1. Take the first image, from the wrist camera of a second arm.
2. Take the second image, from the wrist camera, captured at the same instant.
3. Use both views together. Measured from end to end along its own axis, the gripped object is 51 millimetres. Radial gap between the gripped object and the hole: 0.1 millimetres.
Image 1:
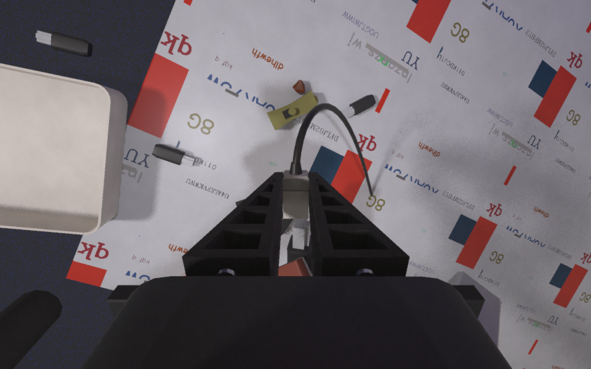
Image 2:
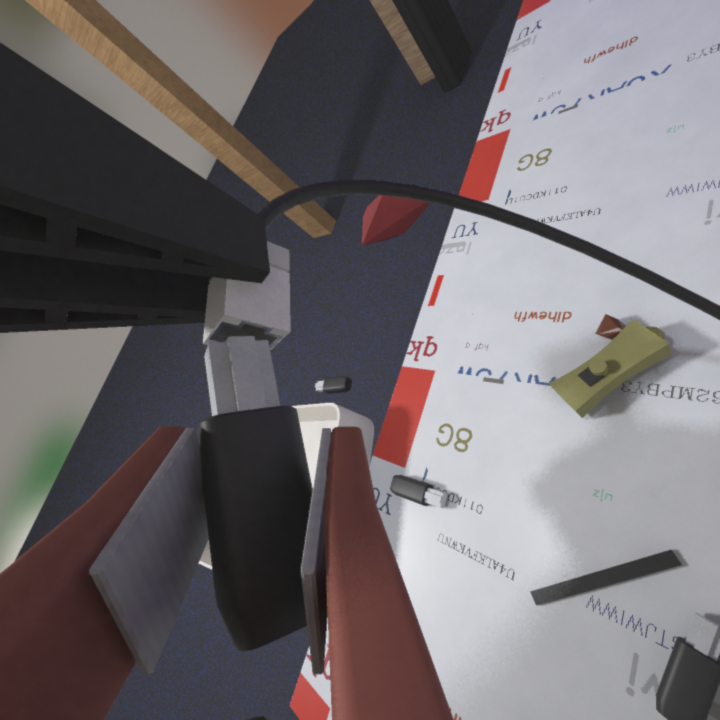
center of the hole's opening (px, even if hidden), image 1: (295, 213)
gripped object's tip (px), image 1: (300, 222)
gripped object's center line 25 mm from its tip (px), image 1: (299, 254)
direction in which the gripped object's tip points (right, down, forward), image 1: [0.00, -0.87, -0.50]
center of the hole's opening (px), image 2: (246, 337)
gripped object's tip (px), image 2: (236, 347)
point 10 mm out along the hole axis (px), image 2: (244, 379)
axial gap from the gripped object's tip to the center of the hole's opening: 4.3 mm
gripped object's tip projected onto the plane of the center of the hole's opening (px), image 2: (237, 329)
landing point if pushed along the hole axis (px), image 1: (300, 215)

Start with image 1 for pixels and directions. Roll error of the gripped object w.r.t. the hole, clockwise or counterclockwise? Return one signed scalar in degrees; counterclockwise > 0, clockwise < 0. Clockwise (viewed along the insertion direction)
11

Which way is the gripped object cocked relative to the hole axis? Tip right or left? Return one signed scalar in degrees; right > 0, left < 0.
0

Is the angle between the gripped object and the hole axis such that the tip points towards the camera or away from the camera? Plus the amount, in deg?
towards, 11 degrees

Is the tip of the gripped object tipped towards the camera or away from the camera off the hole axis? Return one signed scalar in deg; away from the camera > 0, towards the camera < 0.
-11

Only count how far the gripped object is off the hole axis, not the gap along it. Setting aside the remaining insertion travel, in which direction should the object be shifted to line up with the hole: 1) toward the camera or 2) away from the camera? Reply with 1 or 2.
2

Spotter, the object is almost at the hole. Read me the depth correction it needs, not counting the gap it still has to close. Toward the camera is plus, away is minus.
-3.0 mm

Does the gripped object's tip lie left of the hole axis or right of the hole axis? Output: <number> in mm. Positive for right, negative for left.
2.6

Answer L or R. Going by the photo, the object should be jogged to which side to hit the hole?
L
